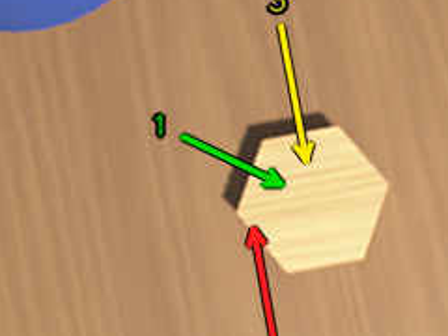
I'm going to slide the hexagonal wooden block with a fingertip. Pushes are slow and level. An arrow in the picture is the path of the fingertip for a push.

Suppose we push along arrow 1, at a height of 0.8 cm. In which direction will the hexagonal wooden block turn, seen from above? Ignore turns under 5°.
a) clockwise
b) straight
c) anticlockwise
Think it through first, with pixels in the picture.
The push goes from [183, 136] to [281, 184].
In the picture, it goes mostly right.
The center of mass is at [313, 201].
The push's line passes through the center of mass.
Pushing right, through the center of mass, slides it with almost no turn.
Answer: b
